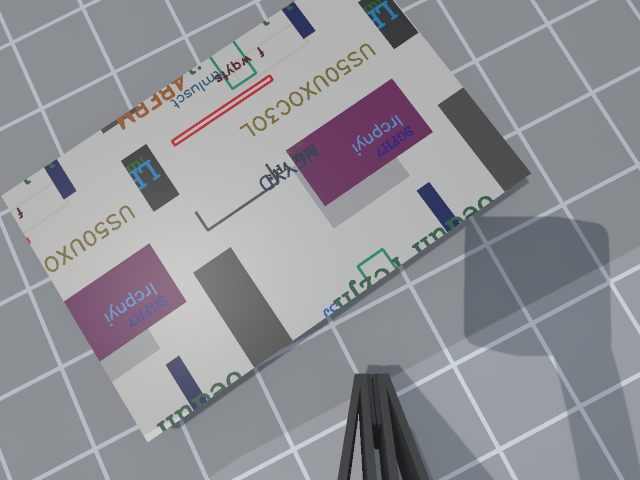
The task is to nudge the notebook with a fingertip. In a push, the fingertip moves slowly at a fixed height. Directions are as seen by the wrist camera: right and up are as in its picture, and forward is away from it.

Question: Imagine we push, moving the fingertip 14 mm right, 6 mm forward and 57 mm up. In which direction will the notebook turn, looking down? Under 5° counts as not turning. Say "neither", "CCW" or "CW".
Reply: CCW

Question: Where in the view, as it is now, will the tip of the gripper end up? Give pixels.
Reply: (415, 185)

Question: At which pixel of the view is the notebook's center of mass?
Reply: (264, 189)

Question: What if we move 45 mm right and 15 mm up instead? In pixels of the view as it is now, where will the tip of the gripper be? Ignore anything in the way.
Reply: (529, 332)

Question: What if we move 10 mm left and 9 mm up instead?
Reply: (333, 353)
